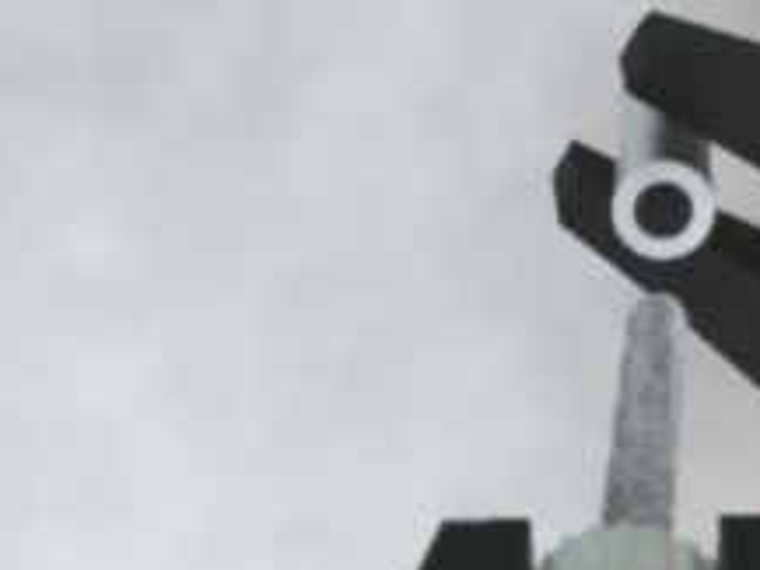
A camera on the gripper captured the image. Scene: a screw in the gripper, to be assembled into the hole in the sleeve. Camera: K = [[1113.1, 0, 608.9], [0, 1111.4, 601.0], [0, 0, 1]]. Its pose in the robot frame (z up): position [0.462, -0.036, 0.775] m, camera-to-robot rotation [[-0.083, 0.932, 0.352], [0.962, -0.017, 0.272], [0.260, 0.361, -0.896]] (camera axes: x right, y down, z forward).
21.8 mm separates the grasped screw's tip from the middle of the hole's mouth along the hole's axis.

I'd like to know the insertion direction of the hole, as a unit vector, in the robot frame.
[-0.41, 0.24, -0.88]
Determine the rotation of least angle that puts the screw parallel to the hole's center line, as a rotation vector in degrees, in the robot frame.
[-2, -1, 1]
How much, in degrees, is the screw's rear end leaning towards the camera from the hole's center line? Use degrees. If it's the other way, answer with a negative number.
-1
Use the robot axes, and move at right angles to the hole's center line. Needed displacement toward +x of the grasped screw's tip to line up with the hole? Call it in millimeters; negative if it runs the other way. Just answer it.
-0.7
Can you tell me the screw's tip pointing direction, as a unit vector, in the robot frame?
[-0.42, 0.28, -0.86]
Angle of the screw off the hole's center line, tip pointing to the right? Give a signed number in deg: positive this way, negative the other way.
3
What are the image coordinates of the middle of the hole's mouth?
(663, 211)
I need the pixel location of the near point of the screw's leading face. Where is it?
(658, 292)
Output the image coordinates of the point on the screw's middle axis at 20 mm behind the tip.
(645, 443)
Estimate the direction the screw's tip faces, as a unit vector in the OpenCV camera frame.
[0.08, -0.71, 0.70]
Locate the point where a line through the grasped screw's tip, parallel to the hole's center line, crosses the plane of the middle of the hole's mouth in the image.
(659, 217)
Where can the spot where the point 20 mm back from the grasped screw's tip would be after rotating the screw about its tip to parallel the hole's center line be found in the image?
(655, 441)
